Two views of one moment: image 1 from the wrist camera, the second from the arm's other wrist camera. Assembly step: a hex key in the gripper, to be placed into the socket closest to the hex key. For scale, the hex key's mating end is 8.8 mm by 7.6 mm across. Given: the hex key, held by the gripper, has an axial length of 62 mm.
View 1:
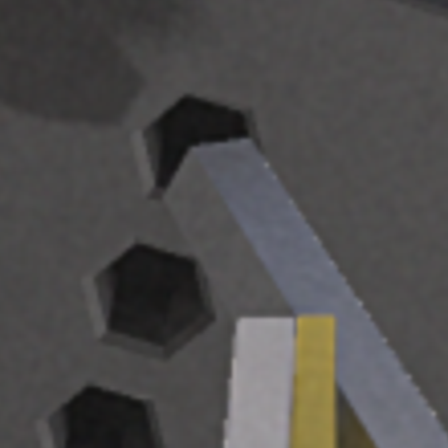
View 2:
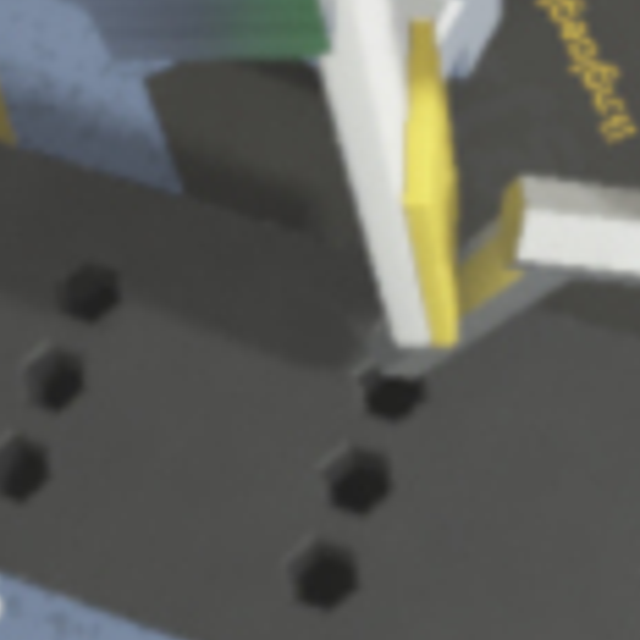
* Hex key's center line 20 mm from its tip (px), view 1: (307, 326)

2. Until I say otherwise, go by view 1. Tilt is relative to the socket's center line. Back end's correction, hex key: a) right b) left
b

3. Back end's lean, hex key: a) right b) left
a
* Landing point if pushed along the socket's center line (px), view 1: (225, 130)

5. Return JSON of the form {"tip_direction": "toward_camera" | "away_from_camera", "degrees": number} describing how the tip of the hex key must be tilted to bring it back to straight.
{"tip_direction": "away_from_camera", "degrees": 4}

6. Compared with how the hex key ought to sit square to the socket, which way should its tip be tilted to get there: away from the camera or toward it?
Away from the camera
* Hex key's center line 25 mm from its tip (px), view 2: (456, 303)
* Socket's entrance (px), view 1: (198, 153)
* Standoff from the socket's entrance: 10.8 mm
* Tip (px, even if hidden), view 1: (218, 185)

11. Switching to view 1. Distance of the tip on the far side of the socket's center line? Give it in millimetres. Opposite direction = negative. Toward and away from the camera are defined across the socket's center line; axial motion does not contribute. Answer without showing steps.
-2.1

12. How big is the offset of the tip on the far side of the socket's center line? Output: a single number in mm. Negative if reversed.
-2.1
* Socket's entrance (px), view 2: (389, 386)
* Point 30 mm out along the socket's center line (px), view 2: (364, 307)

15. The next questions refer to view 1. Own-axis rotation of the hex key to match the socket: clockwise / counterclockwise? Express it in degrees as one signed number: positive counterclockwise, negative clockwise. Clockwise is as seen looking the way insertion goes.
-19

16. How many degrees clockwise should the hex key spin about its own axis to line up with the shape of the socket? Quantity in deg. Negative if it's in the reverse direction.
19
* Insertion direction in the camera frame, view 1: [0.00, -0.37, 0.93]
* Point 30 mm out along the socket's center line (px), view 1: (173, 323)
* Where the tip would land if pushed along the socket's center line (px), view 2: (406, 372)
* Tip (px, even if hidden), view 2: (398, 346)

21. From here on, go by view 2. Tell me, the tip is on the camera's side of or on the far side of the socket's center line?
Far side

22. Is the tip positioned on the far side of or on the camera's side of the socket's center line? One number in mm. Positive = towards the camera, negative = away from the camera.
-1.2

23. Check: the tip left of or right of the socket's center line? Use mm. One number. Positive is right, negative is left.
2.6
